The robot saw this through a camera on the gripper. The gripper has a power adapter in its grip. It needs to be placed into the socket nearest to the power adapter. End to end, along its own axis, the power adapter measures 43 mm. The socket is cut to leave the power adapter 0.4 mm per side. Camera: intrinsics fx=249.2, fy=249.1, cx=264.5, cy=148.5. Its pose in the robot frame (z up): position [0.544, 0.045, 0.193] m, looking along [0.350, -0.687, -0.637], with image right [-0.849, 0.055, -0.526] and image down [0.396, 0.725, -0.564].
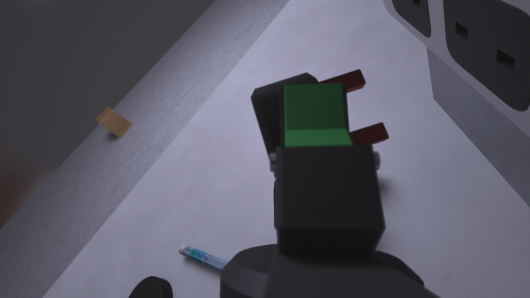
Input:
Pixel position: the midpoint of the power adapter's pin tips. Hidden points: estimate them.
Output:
(373, 104)
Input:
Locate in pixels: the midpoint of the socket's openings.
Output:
(481, 44)
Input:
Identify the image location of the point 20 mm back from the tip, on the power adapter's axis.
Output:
(321, 120)
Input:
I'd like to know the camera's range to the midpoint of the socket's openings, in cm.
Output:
11.4 cm
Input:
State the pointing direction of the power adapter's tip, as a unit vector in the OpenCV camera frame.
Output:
[0.95, -0.30, -0.03]
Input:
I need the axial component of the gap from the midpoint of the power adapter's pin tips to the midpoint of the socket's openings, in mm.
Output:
37.2
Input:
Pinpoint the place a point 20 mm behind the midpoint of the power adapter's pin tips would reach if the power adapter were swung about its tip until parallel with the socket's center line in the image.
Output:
(323, 127)
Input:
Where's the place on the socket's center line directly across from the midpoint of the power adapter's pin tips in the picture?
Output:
(369, 97)
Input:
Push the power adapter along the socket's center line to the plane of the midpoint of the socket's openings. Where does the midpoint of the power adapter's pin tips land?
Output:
(489, 50)
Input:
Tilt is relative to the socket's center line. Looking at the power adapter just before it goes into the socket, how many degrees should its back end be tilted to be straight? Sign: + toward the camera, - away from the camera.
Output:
-19°
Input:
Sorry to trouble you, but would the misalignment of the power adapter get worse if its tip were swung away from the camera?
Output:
Yes
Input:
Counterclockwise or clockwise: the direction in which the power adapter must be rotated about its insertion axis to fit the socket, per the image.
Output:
counterclockwise
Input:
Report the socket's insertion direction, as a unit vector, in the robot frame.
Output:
[-1.00, 0.00, 0.00]
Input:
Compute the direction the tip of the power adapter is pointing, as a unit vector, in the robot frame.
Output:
[-0.94, -0.14, -0.31]
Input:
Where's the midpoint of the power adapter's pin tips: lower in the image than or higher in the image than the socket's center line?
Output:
lower
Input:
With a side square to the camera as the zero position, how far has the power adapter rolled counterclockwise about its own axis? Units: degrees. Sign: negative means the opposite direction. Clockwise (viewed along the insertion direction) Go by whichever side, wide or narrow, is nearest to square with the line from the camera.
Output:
+15
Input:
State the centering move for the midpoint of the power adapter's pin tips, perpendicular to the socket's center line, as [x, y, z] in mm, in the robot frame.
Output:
[0.0, -4.1, 0.3]
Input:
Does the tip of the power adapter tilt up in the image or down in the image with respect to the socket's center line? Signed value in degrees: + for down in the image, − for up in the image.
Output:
+8
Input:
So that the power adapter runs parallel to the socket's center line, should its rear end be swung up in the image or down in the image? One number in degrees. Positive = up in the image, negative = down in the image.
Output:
-8
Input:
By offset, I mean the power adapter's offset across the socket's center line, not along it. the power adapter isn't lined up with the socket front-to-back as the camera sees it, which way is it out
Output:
forward, toward the camera
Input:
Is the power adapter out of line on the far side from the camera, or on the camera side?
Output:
On the camera side, 2.8 mm.
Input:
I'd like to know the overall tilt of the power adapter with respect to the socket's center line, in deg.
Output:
20
